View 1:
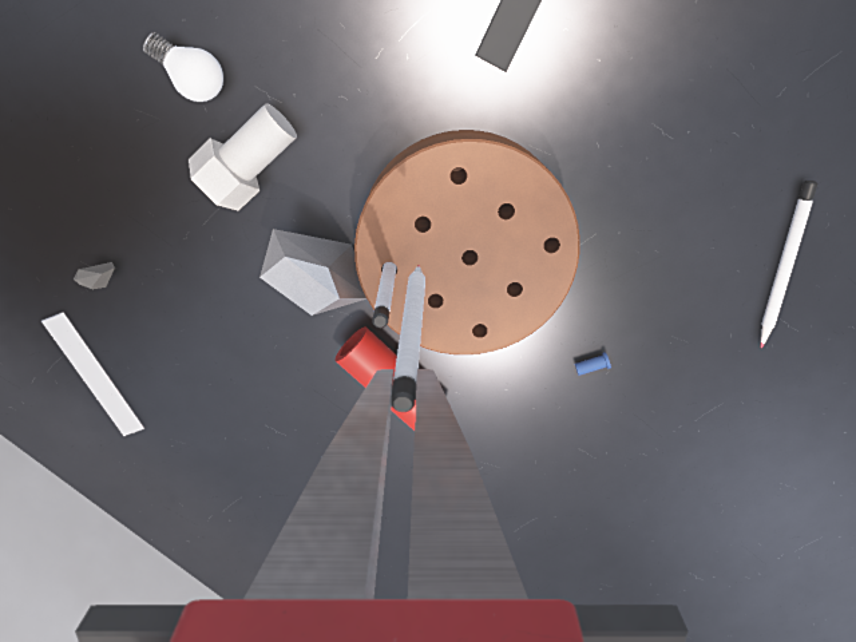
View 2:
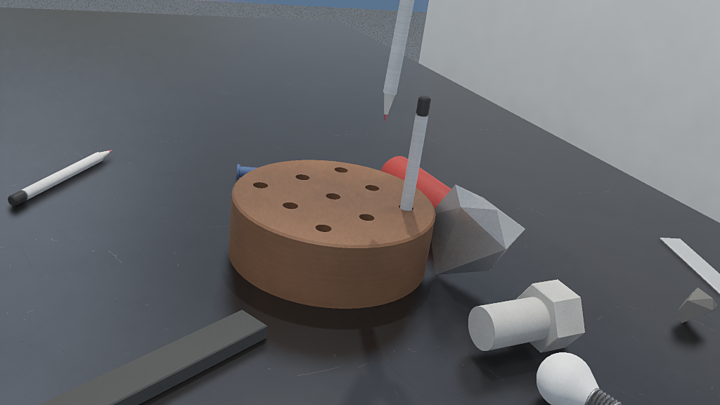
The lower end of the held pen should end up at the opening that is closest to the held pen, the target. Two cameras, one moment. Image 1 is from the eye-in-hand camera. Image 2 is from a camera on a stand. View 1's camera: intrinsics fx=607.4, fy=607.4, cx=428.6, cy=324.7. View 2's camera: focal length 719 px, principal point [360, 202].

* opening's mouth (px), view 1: [422, 224]
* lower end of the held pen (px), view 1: [418, 265]
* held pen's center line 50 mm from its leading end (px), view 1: [413, 315]
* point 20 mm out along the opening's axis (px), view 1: [422, 234]
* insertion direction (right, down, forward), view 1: [0.00, -0.42, 0.91]
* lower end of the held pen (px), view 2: [384, 121]
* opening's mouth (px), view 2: [366, 217]
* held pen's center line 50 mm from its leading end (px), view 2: [401, 30]
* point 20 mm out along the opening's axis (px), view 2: [371, 186]
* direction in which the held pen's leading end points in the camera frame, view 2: [-0.17, 0.92, 0.36]
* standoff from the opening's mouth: 58.6 mm
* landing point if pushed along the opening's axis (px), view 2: [370, 215]
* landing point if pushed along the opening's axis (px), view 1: [420, 230]

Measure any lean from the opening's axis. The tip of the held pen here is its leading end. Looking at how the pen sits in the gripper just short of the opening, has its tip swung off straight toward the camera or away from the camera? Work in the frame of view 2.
Its tip has swung 3° toward the camera.

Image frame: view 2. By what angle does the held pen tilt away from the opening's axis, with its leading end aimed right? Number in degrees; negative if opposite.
-2

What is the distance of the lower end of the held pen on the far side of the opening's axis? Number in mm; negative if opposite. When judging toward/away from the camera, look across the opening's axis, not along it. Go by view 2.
2.9

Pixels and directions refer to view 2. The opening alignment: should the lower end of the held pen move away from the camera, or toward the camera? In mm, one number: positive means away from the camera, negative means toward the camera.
-2.9

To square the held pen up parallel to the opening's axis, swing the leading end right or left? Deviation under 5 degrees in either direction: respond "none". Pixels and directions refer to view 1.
none

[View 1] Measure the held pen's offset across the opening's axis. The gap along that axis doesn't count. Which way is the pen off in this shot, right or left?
It's off to the left.

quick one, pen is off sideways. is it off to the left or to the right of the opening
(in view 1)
to the left
